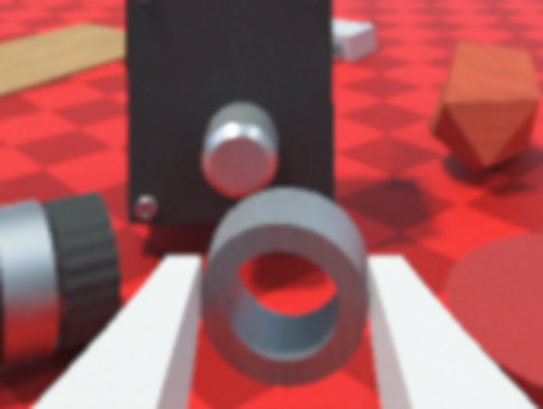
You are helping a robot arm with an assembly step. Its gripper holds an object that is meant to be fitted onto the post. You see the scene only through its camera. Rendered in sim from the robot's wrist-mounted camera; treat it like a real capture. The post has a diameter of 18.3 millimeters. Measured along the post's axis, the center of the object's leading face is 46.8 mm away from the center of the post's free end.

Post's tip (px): [239, 163]
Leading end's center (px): [289, 264]
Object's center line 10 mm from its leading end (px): [284, 294]
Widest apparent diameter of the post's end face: 58 px
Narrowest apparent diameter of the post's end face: 57 px
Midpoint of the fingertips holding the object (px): [284, 281]
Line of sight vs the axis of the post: 22°
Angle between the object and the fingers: 7°
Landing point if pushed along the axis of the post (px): [284, 167]
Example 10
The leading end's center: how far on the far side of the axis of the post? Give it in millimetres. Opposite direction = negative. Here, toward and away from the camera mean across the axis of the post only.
0.7
